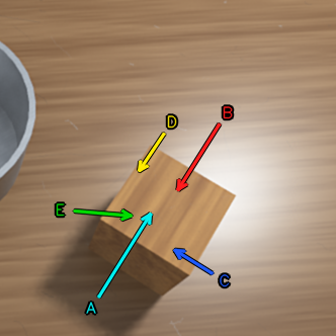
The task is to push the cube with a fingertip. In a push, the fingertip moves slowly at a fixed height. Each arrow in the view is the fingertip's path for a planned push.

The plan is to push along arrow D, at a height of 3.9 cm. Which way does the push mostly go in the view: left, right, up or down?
down

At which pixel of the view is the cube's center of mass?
(156, 223)

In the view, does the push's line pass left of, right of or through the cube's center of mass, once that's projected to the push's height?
Left of it

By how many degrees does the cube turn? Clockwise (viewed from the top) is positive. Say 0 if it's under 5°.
-22
